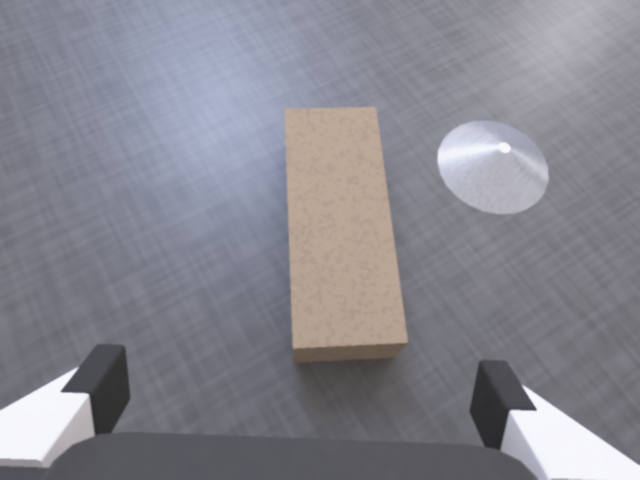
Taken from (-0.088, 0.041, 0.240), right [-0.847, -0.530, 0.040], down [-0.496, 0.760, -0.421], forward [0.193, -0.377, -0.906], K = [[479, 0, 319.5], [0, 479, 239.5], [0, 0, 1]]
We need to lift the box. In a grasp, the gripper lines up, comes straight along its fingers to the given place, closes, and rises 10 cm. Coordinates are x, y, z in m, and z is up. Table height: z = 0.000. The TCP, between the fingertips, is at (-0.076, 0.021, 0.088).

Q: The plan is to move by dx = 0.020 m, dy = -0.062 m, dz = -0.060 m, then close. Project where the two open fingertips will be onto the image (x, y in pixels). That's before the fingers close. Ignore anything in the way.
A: (226, 258) and (448, 268)

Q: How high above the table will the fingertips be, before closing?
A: 0.028 m

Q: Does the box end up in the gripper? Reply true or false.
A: true

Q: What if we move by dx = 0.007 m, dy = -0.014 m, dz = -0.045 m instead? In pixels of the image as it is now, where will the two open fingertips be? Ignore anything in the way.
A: (175, 352) and (436, 363)
